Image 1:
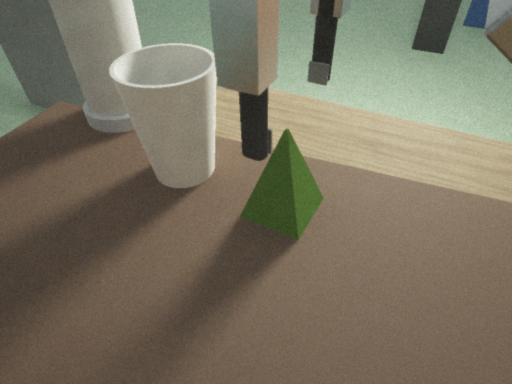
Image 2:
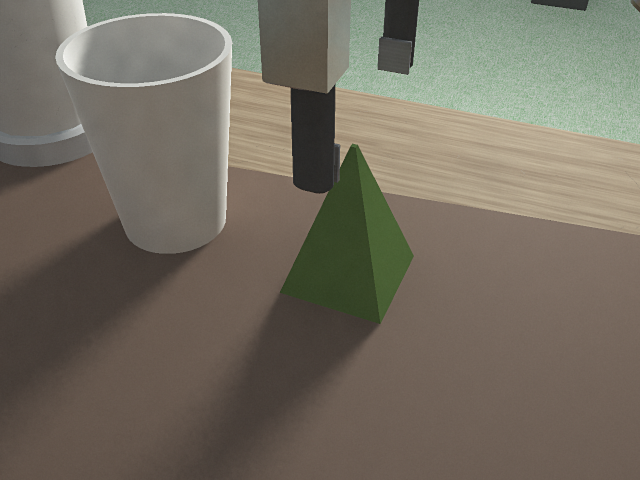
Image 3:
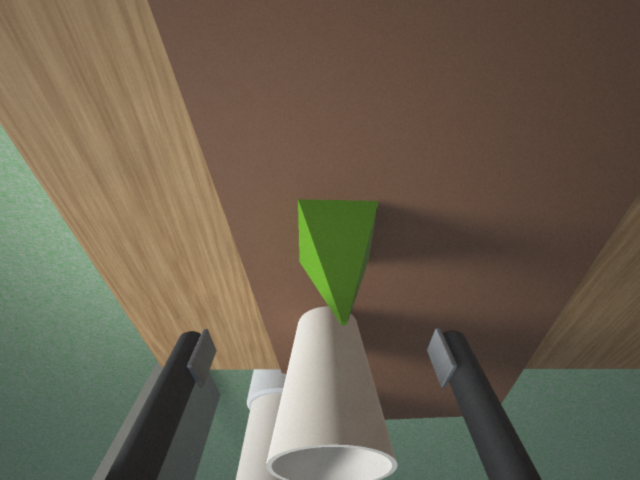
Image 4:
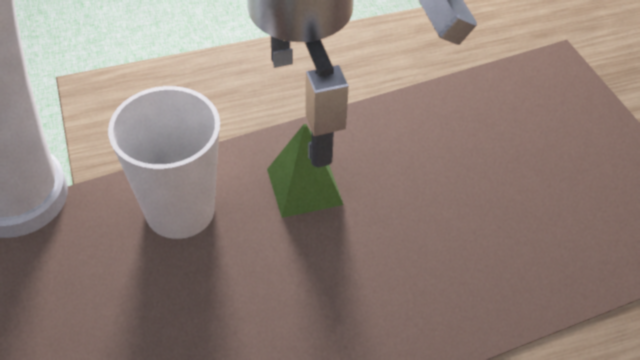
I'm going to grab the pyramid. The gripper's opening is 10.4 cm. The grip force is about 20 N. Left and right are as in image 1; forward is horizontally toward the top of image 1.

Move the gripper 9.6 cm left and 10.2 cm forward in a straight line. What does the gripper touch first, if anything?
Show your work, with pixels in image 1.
Path of the gripper's tip: (292, 112) to (185, 59)
Height above the table: 9.1 cm to 9.1 cm
After 7.3 cm, a finger hits the cup at (182, 86).
Answer: The cup
